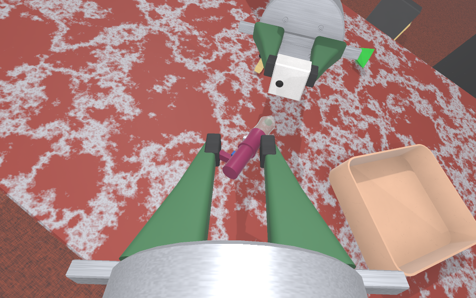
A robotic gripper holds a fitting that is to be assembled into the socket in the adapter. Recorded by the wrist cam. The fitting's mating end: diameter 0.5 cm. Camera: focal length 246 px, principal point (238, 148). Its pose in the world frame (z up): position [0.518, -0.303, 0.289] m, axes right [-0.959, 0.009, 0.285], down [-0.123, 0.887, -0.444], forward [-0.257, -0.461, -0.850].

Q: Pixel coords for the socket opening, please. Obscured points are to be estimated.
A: (279, 83)
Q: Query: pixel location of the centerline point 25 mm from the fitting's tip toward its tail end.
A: (253, 142)
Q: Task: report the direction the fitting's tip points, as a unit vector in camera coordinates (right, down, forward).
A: [0.49, -0.61, 0.62]
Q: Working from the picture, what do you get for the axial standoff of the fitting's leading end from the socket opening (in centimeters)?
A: 4.79
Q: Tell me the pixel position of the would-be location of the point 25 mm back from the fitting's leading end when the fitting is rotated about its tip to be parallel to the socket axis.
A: (263, 145)
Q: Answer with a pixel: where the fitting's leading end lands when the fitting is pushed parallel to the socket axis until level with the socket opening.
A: (281, 80)
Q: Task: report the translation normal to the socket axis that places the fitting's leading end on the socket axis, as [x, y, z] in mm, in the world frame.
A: [0.2, 0.6, -3.4]
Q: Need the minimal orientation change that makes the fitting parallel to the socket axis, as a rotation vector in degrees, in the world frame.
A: [3, -4, 14]
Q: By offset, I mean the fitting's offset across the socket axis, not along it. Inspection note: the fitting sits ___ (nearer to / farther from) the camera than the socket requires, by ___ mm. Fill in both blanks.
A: Nearer to, 3.4 mm
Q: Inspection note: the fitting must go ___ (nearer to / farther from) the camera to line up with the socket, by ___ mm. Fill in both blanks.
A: Farther from, 3.4 mm
